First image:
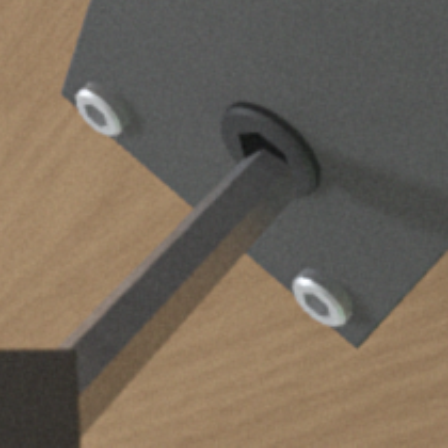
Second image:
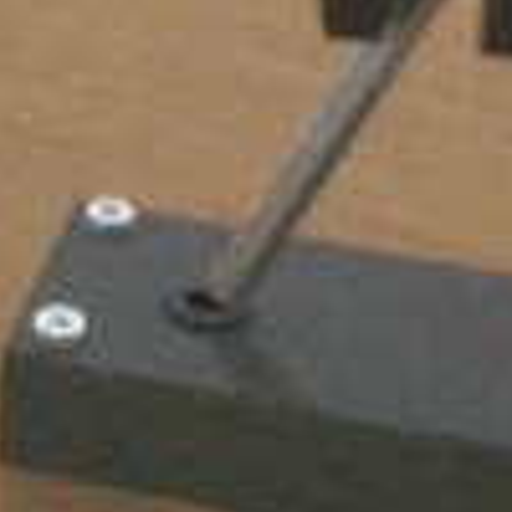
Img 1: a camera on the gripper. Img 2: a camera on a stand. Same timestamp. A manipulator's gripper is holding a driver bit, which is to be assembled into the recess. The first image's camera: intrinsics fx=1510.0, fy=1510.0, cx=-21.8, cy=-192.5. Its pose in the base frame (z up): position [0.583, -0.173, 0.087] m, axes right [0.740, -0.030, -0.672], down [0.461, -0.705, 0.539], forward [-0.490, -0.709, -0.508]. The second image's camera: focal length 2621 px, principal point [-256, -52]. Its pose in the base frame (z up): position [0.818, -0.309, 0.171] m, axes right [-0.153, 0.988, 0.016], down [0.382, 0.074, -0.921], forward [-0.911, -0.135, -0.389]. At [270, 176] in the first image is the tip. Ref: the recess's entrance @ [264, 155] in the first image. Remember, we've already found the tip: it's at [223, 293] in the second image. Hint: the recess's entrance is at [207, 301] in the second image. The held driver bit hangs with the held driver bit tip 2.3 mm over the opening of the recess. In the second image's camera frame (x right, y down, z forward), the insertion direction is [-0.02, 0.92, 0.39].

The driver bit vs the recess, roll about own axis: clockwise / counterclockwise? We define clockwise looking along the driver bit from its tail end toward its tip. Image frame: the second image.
Counterclockwise
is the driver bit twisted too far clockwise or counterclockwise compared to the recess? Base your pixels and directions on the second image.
counterclockwise
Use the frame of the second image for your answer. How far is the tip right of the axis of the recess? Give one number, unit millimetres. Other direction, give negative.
2
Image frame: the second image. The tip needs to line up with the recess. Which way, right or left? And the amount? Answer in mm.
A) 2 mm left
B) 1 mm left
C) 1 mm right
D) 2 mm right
A
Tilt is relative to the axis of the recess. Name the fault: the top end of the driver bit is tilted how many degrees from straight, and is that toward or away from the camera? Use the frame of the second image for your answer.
3.5 degrees toward the camera
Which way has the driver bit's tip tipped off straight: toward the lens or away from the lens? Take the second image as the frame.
Away from the lens, by 3.5°.
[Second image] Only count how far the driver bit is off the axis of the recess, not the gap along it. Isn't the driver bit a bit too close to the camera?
Yes
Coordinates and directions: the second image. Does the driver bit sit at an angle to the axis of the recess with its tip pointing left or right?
Left
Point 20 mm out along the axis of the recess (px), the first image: [127, 311]
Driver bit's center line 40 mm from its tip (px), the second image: [400, 23]
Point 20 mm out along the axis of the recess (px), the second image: [222, 147]
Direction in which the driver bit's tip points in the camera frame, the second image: [-0.39, 0.79, 0.48]
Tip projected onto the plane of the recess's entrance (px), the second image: [221, 311]
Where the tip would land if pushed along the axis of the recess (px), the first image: [284, 159]
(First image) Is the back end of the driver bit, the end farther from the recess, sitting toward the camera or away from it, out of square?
Toward the camera
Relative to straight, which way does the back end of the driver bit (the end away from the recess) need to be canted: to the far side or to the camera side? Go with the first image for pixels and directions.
Far side
